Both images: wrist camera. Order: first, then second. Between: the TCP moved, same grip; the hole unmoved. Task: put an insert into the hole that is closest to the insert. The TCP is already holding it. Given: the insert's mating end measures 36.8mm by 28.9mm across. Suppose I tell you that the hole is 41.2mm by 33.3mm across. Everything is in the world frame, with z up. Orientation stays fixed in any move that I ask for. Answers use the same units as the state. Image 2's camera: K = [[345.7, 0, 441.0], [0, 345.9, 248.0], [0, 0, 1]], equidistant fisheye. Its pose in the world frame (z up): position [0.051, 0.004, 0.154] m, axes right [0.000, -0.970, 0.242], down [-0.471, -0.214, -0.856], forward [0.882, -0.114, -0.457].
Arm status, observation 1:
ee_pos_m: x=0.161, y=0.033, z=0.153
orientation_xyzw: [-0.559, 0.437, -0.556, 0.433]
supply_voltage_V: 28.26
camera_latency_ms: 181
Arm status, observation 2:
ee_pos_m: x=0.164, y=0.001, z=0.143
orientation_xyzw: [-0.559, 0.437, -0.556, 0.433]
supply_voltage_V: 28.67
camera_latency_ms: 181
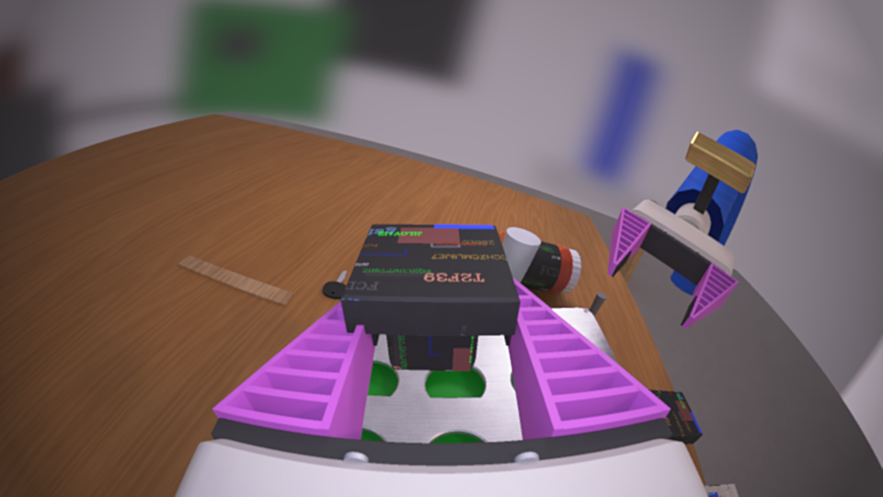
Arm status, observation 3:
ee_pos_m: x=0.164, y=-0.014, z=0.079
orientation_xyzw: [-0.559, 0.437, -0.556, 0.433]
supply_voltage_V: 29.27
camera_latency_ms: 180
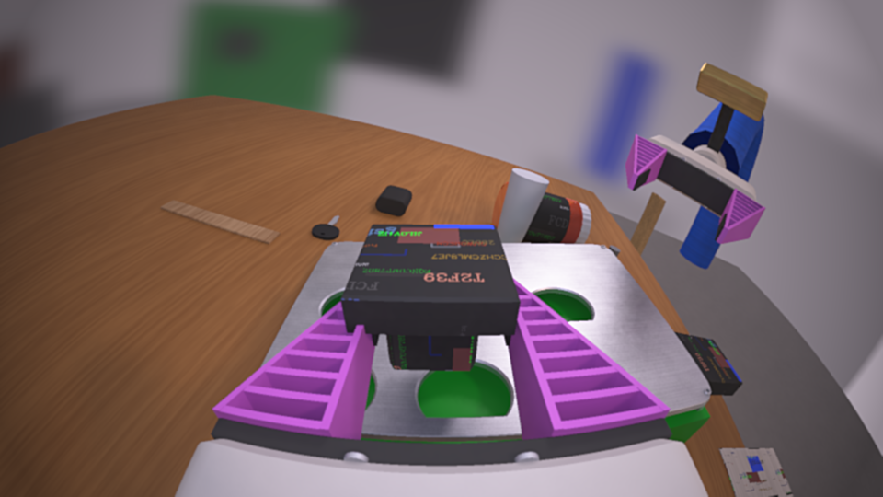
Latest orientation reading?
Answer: [-0.559, 0.437, -0.556, 0.433]
